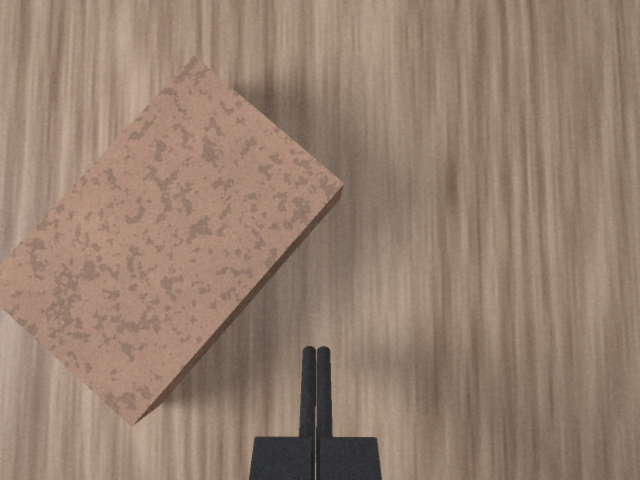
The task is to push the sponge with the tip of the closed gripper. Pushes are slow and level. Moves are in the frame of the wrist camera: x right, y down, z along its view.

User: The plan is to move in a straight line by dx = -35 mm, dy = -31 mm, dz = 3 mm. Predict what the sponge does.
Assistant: It slides along with almost no turn.

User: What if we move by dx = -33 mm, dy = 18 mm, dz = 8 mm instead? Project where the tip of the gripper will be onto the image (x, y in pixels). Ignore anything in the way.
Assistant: (221, 402)

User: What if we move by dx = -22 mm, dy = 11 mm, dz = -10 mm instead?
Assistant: (245, 399)
